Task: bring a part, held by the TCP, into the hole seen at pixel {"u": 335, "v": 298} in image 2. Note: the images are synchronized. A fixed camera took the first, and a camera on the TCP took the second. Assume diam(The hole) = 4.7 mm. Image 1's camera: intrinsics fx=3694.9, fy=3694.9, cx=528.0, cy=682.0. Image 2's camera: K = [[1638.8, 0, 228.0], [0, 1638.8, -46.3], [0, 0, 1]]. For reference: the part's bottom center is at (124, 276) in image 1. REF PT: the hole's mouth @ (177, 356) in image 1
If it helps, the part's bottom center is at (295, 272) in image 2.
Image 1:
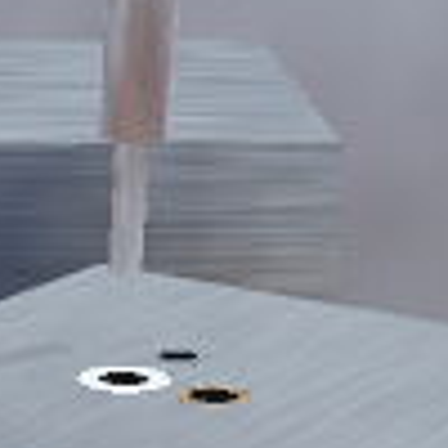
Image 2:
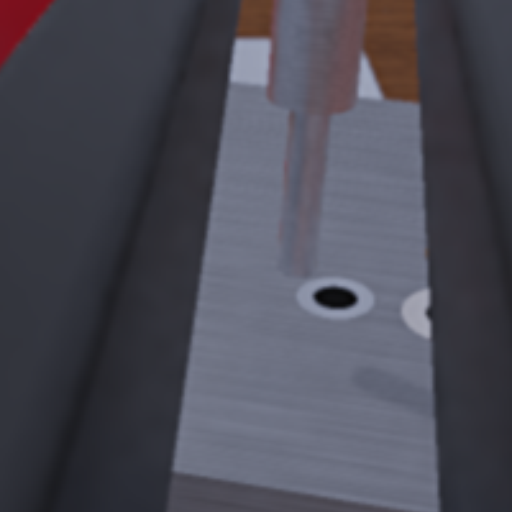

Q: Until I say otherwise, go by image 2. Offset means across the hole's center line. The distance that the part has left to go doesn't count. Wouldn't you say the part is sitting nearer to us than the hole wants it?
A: Yes
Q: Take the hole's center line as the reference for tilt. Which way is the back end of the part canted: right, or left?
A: It's canted right.
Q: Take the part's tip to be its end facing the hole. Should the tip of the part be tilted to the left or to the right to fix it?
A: The tip should be tilted to the right.
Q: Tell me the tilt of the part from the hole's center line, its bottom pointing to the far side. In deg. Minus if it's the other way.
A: -3.9
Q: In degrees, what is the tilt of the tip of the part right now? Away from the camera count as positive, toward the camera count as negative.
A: -3.9°
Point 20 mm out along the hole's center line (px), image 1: (179, 195)
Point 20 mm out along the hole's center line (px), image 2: (345, 122)
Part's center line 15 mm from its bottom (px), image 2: (308, 127)
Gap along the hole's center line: 8 mm
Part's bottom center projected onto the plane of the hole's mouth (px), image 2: (292, 342)
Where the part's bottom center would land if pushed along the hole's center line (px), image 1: (124, 339)
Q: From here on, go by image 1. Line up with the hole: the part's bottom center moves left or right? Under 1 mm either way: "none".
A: Right
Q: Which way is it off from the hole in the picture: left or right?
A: Left
